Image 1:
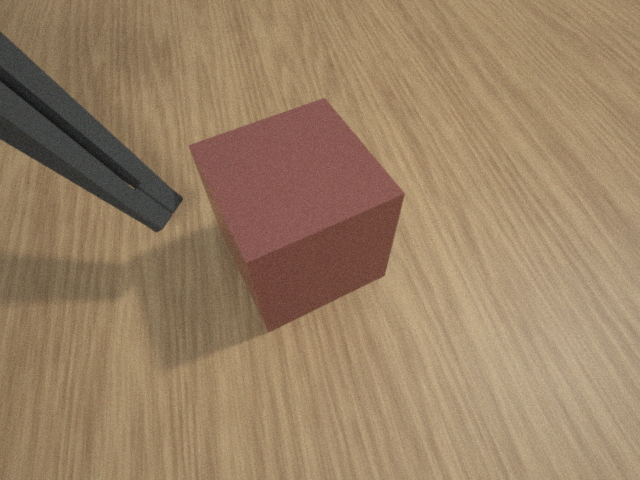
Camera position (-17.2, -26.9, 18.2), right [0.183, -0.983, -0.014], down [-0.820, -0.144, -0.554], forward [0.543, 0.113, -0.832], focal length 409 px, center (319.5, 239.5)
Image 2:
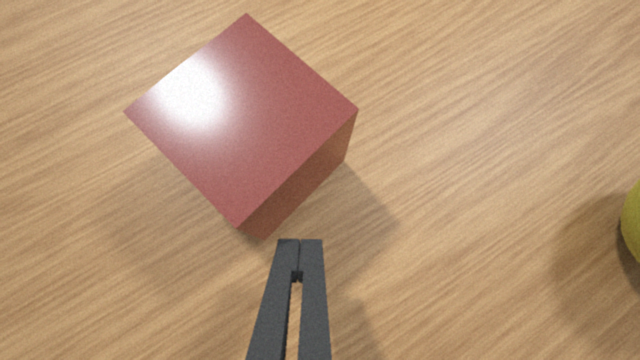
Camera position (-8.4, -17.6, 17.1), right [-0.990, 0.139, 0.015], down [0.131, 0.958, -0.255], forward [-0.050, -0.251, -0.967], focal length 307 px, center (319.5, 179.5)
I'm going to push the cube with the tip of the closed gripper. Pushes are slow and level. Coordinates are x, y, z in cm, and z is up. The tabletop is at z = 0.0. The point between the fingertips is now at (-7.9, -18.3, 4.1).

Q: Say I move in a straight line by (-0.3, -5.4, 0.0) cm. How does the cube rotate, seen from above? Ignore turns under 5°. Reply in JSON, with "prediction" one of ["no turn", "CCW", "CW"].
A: {"prediction": "CCW"}
